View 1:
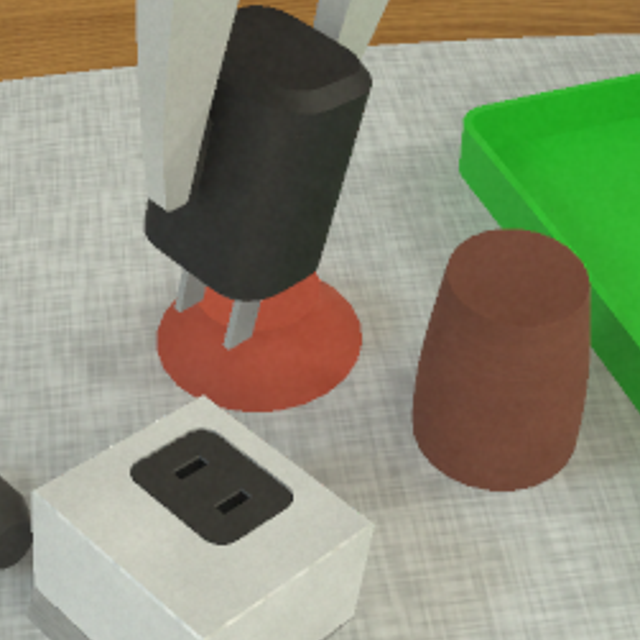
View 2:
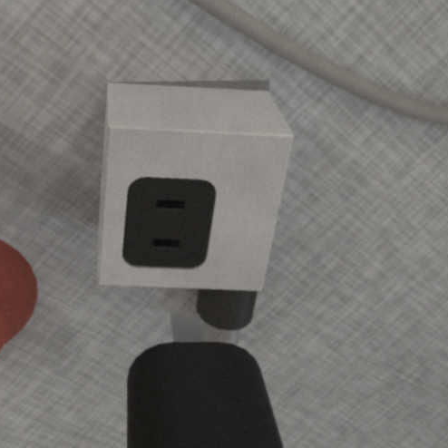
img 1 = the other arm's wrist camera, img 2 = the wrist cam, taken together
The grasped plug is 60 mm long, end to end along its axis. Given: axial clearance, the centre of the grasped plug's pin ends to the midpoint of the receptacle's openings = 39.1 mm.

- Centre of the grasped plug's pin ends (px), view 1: (212, 323)
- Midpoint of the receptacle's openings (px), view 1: (211, 484)
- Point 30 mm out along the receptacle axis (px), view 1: (223, 370)
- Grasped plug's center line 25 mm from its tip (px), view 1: (237, 217)
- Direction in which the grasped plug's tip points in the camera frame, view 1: [-0.20, 0.65, 0.73]
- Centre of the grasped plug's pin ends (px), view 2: (183, 340)
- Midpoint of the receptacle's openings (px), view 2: (168, 225)
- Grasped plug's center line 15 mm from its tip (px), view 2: (190, 388)
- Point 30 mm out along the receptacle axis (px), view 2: (179, 299)
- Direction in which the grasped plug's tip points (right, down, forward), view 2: [0.00, -0.33, 0.94]
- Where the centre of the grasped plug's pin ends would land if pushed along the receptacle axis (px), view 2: (168, 236)
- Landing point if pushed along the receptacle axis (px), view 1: (198, 474)

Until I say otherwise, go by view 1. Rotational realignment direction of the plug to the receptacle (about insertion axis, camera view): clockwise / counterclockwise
clockwise

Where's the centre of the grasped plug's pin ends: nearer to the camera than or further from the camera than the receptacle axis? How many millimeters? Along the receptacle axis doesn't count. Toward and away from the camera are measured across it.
2.3 mm further

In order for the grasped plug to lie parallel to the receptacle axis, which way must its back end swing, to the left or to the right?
Left

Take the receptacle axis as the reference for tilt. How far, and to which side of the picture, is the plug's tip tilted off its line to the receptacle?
5.8° to the left

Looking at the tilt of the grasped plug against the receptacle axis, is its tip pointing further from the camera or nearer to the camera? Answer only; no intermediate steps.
Further

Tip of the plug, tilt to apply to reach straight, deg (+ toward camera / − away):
2.9°

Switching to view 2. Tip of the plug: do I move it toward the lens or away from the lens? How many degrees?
Toward the lens, 6.5°

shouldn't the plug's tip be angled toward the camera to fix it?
yes
